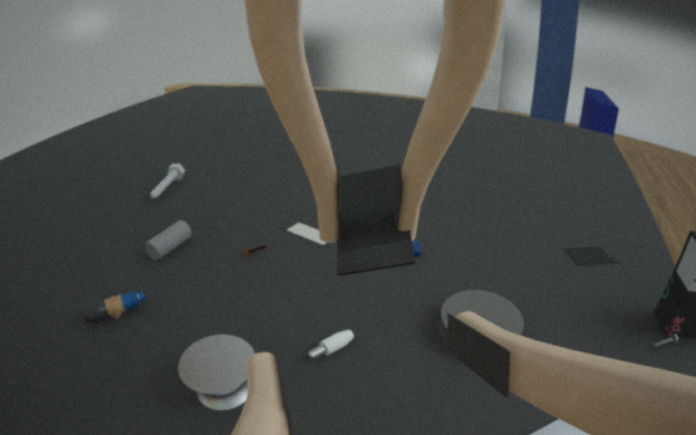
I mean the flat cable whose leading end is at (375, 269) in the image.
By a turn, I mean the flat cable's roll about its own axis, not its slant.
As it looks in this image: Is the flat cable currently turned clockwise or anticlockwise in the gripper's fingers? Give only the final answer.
anticlockwise
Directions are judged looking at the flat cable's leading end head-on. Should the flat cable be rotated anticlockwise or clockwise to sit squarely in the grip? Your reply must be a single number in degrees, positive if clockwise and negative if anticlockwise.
14
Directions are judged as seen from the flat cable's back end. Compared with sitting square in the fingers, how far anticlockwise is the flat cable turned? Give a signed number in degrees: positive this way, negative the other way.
-14
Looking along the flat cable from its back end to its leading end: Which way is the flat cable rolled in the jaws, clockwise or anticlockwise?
clockwise
